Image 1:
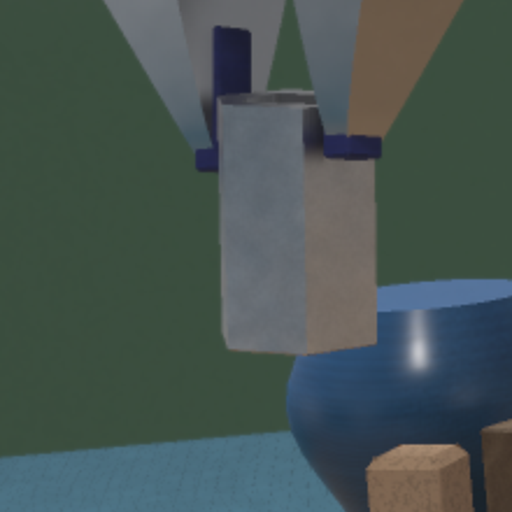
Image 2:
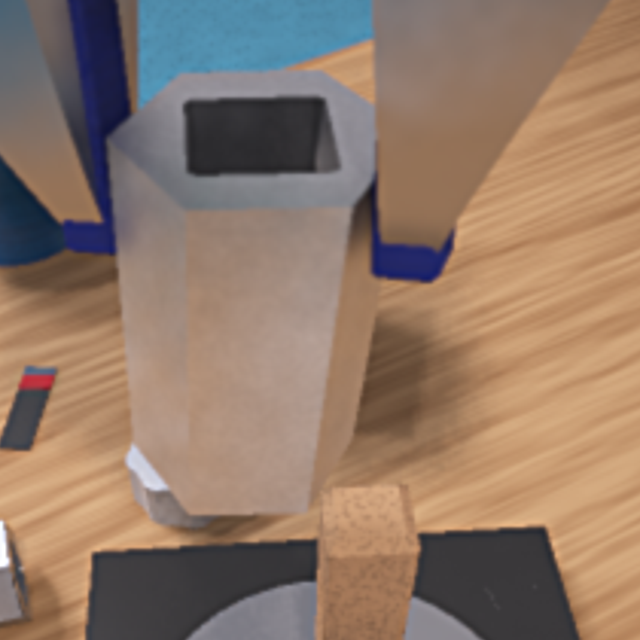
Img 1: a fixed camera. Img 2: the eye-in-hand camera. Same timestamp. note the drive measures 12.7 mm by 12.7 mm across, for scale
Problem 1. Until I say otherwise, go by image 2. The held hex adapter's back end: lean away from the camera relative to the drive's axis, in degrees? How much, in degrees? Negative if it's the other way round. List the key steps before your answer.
If it were straight, the held hex adapter would be seen about 45° from end-on
It's seen about 45° from end-on
Its back end leans 45 - 45 = 0°
So: 0
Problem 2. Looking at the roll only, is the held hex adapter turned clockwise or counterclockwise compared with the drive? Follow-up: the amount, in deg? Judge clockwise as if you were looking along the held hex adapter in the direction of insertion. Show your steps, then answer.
Across its leading end, its midline runs from (140, 445) to (344, 440)
Matched to the drive, that would run from (140, 444) to (345, 442)
So it's rolled about 1° counterclockwise
So: counterclockwise, 1°
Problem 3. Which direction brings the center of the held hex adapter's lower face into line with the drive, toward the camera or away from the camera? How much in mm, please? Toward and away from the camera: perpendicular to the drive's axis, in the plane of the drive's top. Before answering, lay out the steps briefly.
Image 2: leading end at (242, 443), drive at (369, 511)
Image 1: leading end at (299, 340), drive at (416, 450)
Let g be the gap along the axis, d the offset away from image 2's camera, and s the offset to the right in image 2
s ≈ -16.6 mm
In image 2 it looks 7.0 mm out along the axis: 0.65 g + 0.76 d + 0.08 s = 7.0
In image 1 it looks 19.0 mm out along the axis: 0.98 g + 0.16 d - 0.09 s = 19.0
Solving: g = 18.7 mm, d = -5.0 mm
So: away, 5.0 mm
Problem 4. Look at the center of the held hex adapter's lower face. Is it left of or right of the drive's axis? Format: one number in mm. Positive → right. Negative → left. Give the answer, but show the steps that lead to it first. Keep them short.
Leading end at (242, 443), drive at (369, 511)
Gap along the axis ≈ 18.6 mm
Pushed straight on, it lands at (249, 538)
Its miss has a component of 119.9 px left
Scale that way ≈ 7.24 px/mm
Offset = 119.9 / 7.24 = 16.6 mm
So: -16.6
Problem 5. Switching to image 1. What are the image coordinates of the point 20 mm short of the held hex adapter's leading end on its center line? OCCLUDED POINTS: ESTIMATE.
(296, 214)
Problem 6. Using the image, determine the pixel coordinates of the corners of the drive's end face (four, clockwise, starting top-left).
(372, 457), (400, 444), (460, 443), (433, 457)
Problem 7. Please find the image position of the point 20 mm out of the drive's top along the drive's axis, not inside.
(405, 325)
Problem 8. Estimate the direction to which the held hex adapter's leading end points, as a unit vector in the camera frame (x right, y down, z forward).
[0.00, 0.99, 0.16]
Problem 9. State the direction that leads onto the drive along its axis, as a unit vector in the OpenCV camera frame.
[0.08, 0.99, 0.13]
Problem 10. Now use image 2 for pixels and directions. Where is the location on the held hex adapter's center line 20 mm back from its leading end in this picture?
(249, 307)
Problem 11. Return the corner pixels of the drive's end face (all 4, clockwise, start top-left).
(328, 486), (402, 481), (413, 538), (335, 543)
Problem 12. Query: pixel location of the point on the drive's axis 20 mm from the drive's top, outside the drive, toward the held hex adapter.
(380, 405)
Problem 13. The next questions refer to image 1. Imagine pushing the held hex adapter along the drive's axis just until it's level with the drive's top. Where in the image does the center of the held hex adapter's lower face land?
(309, 455)
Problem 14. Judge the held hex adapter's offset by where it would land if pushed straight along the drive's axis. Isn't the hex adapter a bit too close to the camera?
No
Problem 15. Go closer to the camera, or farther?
Closer.
